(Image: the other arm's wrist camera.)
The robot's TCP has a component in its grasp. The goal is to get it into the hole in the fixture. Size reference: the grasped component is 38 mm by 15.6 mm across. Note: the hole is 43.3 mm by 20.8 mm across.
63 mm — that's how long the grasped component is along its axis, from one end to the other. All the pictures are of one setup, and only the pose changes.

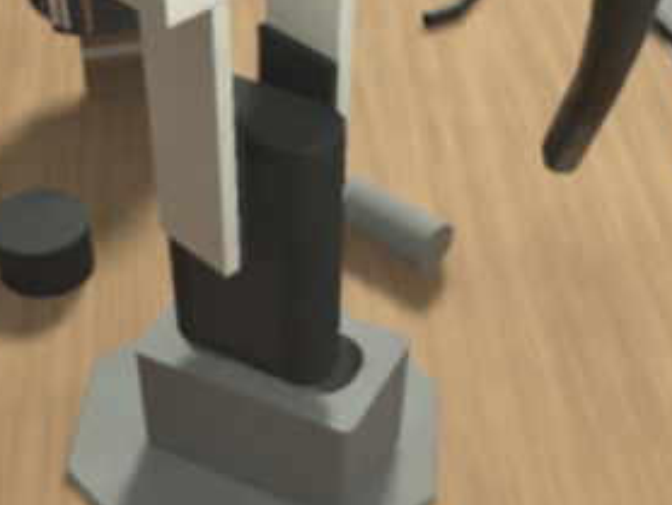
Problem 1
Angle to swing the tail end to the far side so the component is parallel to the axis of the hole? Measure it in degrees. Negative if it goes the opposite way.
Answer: 1
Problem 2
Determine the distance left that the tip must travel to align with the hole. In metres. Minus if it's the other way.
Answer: -0.0034
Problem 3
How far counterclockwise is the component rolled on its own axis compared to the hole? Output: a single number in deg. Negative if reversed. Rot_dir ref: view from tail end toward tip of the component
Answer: -3
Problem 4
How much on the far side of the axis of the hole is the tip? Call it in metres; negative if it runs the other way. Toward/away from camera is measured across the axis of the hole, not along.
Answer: -0.0070
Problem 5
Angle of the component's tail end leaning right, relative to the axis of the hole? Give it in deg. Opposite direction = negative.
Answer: 0
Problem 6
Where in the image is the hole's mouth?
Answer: x=272, y=343
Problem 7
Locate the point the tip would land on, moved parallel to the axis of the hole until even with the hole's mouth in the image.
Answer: x=257, y=366

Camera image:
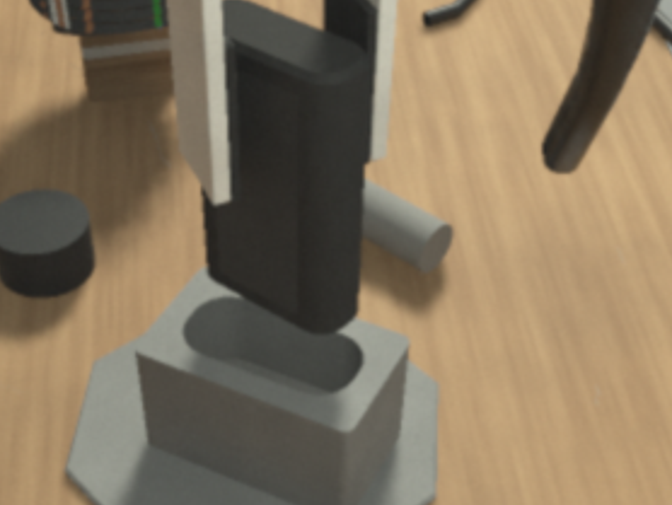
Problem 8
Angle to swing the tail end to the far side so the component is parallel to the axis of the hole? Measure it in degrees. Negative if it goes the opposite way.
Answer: -2
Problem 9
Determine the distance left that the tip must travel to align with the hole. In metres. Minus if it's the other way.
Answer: 0.0022
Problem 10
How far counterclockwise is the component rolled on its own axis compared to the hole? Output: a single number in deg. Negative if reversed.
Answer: -12
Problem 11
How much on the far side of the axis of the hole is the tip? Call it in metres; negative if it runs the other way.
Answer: 0.0039
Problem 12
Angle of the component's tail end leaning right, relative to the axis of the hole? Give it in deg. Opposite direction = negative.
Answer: 0
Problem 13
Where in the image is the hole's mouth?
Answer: x=272, y=343
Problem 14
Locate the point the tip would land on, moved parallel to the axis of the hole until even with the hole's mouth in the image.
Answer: x=281, y=332

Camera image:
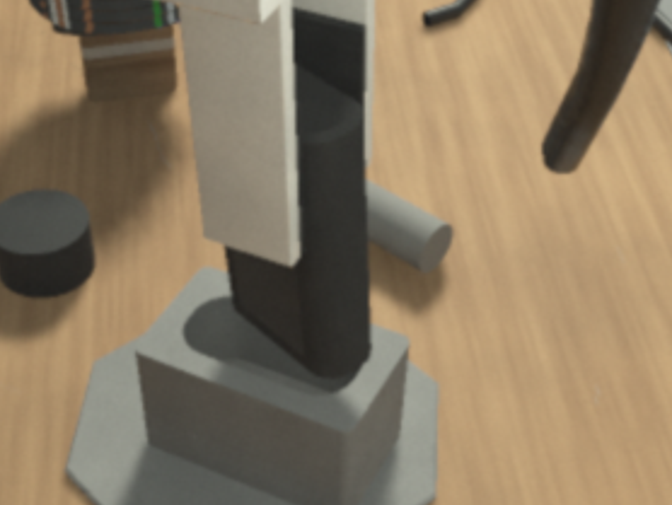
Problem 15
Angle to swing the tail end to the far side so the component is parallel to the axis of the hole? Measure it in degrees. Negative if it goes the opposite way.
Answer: 0
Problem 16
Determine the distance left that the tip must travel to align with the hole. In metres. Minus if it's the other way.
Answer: 0.0064
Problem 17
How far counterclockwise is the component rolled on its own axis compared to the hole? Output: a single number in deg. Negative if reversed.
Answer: -23
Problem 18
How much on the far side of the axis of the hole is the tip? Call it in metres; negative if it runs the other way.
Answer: -0.0033
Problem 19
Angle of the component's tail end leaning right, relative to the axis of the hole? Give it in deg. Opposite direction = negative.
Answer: -4
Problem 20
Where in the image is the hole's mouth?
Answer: x=272, y=343
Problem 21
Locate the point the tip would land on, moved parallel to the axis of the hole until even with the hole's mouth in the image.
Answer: x=300, y=354

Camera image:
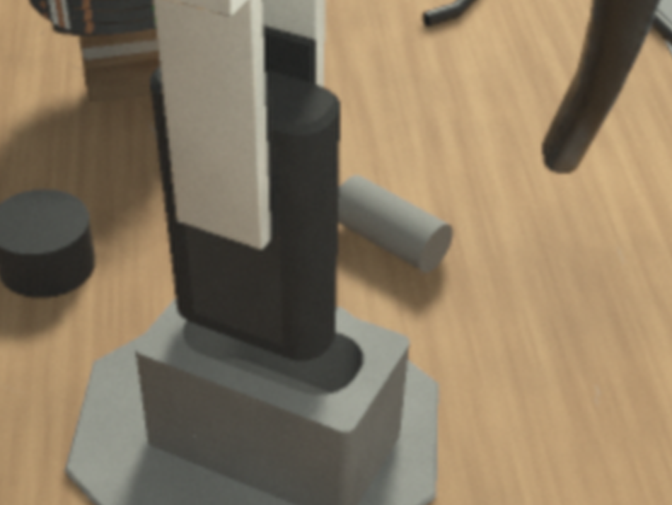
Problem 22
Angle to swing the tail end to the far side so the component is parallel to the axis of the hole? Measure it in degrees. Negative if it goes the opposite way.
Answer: 1
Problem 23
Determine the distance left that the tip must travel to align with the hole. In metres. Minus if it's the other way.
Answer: -0.0037
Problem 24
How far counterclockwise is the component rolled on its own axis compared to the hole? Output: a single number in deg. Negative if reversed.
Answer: 0
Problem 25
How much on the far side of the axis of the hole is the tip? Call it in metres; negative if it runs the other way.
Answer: 0.0023
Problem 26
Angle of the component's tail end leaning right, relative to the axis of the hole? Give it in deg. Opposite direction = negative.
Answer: -1
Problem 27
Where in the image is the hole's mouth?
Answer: x=272, y=343
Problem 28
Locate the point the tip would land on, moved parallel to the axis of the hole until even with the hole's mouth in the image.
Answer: x=256, y=337

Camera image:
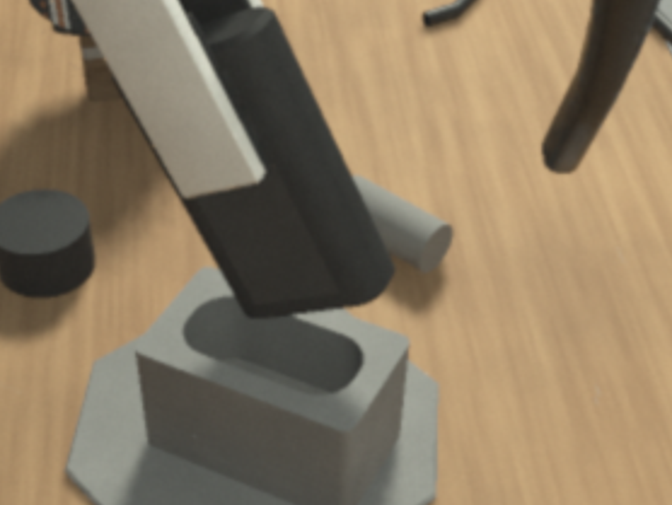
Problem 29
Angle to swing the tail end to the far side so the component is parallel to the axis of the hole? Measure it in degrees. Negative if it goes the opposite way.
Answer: -13
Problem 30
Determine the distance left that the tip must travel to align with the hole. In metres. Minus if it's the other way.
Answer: 0.0107
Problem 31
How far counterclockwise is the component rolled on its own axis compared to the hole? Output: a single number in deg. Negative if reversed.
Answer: 4
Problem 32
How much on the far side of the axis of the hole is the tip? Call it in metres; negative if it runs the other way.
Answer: 0.0017
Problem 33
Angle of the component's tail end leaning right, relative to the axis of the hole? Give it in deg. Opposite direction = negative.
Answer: -25
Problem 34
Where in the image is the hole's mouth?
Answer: x=272, y=343
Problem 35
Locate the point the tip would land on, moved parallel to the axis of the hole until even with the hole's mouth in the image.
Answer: x=318, y=338

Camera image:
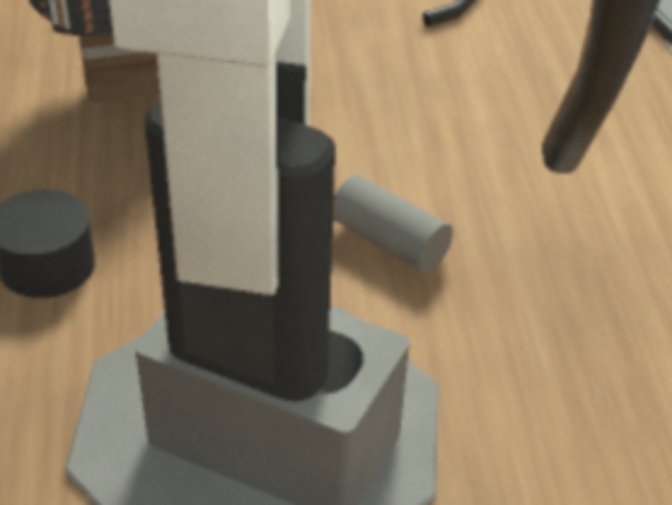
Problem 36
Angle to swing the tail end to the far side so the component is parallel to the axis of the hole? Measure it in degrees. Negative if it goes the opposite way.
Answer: 0
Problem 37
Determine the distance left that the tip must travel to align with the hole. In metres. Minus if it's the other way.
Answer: -0.0058
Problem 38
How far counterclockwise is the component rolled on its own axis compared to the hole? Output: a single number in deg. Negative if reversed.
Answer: 0
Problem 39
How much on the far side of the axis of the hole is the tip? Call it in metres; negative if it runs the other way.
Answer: -0.0058
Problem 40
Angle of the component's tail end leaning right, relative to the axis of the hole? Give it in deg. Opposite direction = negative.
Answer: 0
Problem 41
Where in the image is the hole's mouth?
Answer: x=272, y=343
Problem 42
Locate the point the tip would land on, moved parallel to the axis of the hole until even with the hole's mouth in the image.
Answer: x=247, y=362

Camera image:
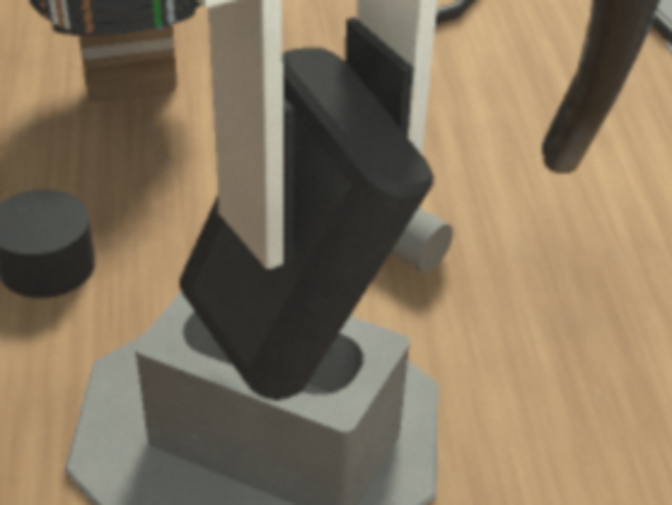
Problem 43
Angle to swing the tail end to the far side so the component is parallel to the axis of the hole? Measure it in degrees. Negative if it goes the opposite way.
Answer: 4
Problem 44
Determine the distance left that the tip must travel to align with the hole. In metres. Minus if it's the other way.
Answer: -0.0071
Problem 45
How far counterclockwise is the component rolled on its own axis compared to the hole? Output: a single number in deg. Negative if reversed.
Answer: -26
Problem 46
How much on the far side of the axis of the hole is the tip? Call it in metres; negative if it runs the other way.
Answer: -0.0097
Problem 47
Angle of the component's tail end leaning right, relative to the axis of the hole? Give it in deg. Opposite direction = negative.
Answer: 22
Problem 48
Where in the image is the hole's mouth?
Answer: x=272, y=343
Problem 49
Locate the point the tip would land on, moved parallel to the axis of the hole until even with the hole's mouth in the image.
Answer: x=241, y=375

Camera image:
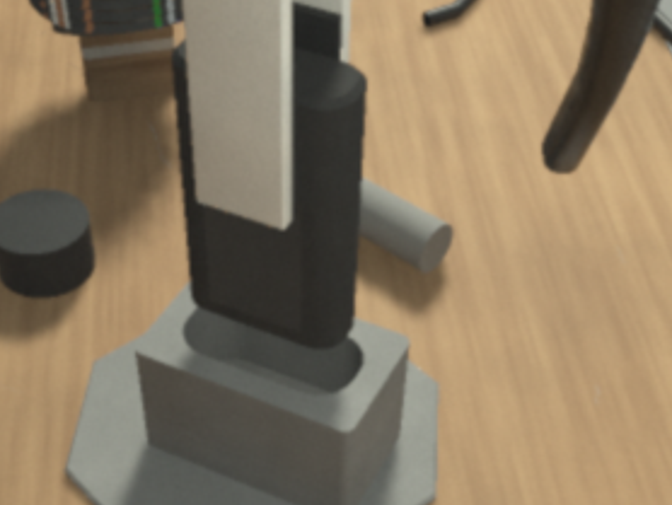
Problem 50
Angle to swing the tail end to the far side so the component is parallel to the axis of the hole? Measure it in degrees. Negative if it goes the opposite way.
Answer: 0
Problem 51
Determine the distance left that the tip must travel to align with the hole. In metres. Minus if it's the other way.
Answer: 0.0000
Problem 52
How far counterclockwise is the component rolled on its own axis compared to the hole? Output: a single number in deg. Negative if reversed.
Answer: 0
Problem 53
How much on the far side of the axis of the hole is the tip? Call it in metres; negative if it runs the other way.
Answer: 0.0000
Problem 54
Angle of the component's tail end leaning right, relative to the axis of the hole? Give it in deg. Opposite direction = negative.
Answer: 0
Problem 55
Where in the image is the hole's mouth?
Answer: x=272, y=343
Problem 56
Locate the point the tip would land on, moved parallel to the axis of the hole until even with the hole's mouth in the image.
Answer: x=272, y=343
